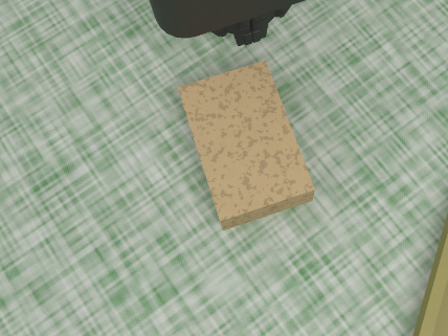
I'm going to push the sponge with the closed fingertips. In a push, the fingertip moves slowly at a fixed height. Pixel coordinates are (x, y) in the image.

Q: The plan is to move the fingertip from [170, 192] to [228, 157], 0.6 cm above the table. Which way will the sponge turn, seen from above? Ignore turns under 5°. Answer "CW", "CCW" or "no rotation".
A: no rotation
